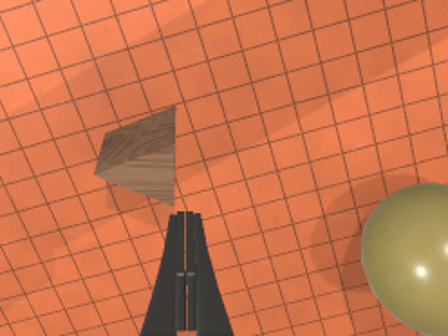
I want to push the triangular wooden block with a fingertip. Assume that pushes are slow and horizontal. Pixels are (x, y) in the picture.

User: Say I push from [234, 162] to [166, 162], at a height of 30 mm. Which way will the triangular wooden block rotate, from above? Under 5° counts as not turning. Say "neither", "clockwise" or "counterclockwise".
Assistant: neither
